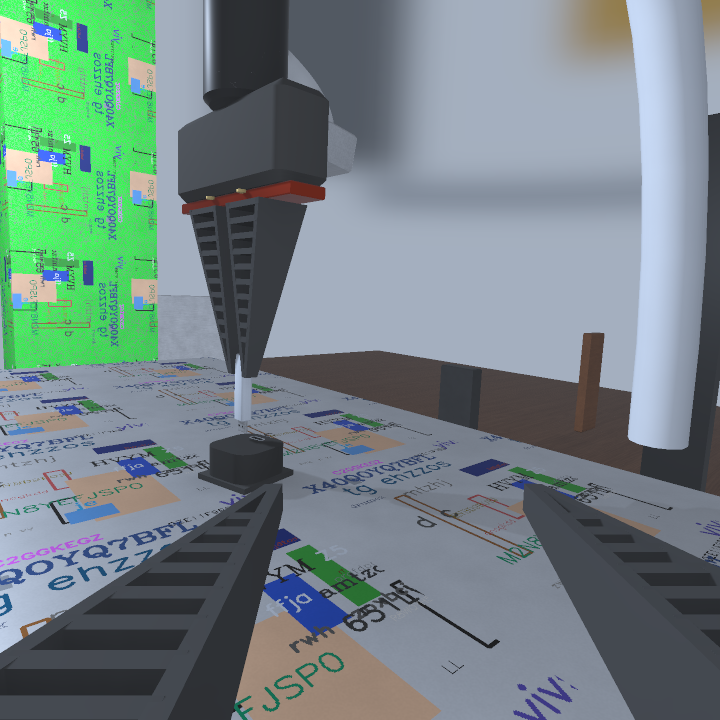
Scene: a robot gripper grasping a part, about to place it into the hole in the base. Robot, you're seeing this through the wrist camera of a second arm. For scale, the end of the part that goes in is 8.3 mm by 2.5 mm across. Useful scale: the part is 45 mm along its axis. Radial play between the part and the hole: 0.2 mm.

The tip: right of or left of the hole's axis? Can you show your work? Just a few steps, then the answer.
Tip at (242, 431), hole at (257, 438)
Gap along the axis ≈ 5.2 mm
Pushed straight in, it lands at (242, 439)
Its miss has a component of 14.7 px left
Scale that way ≈ 1.74 px/mm
Offset = 14.7 / 1.74 = 8.4 mm
Answer: Left
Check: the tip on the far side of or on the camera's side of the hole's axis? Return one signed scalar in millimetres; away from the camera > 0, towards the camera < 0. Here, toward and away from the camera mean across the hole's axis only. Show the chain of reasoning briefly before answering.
Tip at (242, 431), hole at (257, 438)
Gap along the axis ≈ 5.2 mm
Pushed straight in, it lands at (242, 439)
Its miss has a component of 1.0 px towards the camera
Scale that way ≈ 0.5 px/mm
Offset = 1.0 / 0.5 = 2.0 mm
Answer: -2.0
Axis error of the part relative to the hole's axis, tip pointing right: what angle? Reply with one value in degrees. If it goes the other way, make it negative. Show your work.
Tip at (242, 431)
20 mm back along its center line: (243, 397)
If it were straight, that would be at (243, 397)
The difference has a component of 0.1 px right
At about 1.78 px/mm, that's 0.1 / 1.78 = 0.1 mm
Its tail end leans asin(0.1 / 20) = 0° that way
Answer: 0
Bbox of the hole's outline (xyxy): [251, 436, 263, 440]
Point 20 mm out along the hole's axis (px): (257, 405)
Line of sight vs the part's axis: 74 deg
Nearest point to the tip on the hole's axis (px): (257, 429)
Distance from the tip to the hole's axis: 8.7 mm
